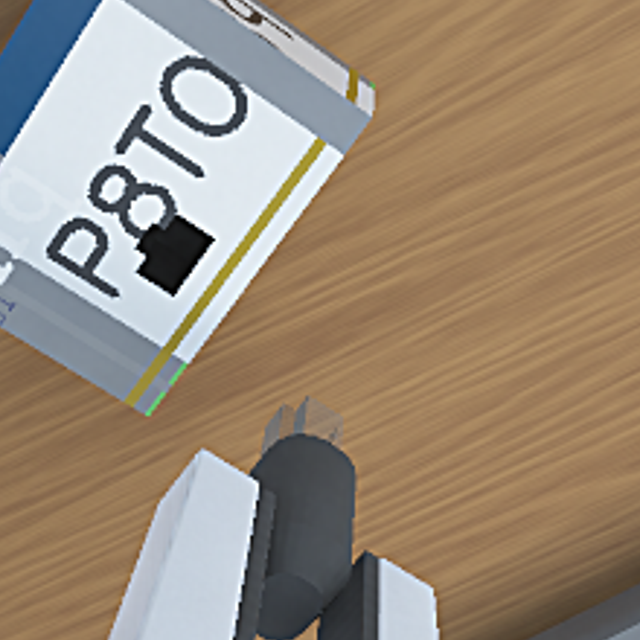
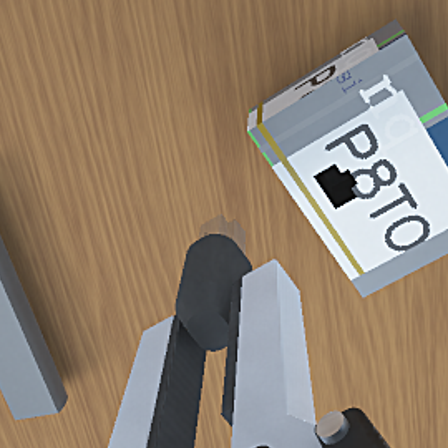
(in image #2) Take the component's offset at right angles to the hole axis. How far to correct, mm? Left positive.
-30 mm
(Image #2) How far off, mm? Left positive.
30 mm
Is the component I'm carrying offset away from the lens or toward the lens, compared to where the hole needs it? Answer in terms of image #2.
It's offset away from the lens.
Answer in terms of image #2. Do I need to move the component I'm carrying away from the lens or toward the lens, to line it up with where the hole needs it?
I need to move it toward the lens.
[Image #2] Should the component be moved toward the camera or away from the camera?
toward the camera
